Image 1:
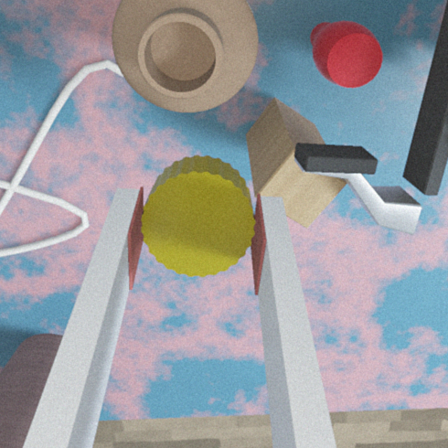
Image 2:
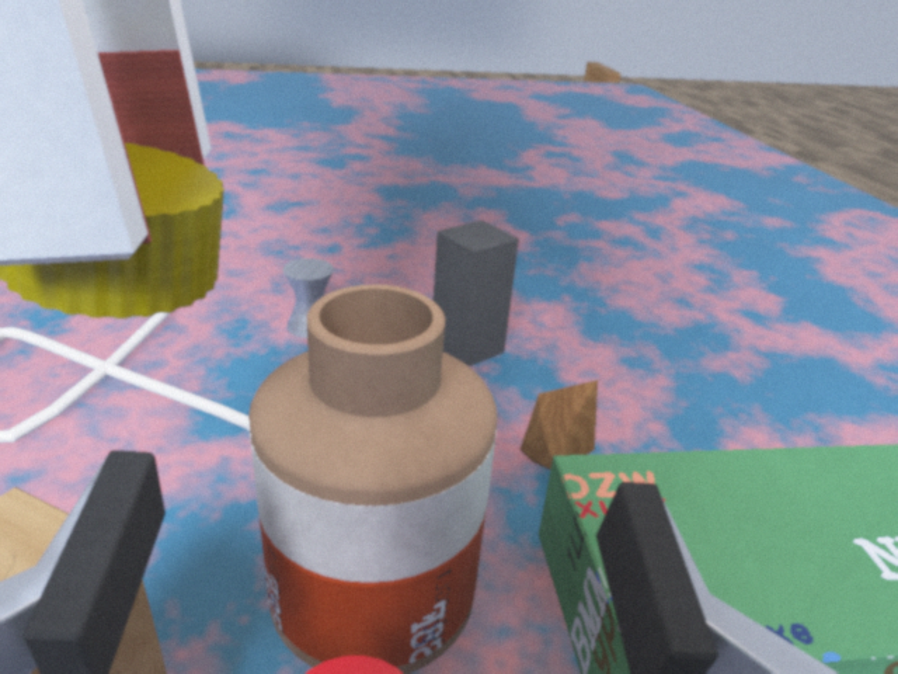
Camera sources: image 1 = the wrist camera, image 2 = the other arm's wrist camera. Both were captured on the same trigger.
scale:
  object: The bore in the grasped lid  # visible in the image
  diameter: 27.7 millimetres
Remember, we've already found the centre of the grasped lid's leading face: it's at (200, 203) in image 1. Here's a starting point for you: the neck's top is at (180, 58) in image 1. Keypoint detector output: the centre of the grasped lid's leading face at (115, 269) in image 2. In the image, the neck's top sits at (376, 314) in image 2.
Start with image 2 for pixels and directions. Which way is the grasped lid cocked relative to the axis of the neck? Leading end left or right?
Left

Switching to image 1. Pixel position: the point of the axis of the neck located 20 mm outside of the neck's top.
(173, 75)

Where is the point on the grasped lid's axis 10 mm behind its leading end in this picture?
(199, 216)

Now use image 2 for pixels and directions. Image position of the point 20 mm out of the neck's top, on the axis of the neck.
(377, 217)

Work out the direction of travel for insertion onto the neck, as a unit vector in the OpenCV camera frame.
[-0.07, 0.85, 0.52]

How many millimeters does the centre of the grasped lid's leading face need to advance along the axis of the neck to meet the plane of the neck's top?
13 mm

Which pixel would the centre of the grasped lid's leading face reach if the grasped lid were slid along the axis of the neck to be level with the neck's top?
(129, 336)

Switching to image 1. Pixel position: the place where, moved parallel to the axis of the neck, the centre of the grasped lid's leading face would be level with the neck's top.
(202, 183)
